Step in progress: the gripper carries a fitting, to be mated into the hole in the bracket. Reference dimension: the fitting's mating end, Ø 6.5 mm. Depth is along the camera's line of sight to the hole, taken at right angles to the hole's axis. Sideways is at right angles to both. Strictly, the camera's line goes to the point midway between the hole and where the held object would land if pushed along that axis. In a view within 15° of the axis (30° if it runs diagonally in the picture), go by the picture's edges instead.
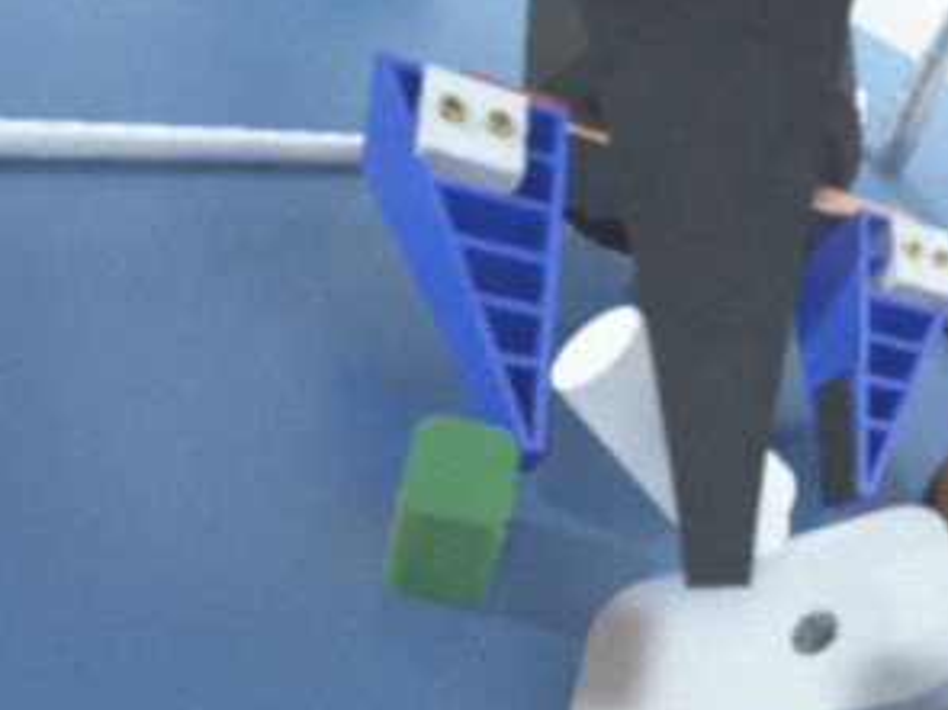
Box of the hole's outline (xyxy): [790, 611, 837, 654]
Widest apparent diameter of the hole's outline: 51 px
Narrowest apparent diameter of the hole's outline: 38 px
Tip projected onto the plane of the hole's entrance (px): [828, 627]
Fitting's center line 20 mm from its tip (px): [667, 427]
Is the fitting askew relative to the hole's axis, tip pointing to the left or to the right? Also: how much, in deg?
7° right
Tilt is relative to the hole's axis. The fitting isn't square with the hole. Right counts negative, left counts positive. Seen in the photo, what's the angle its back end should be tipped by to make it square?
-7°
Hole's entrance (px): [813, 632]
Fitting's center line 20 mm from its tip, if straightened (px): [685, 415]
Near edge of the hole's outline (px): [824, 649]
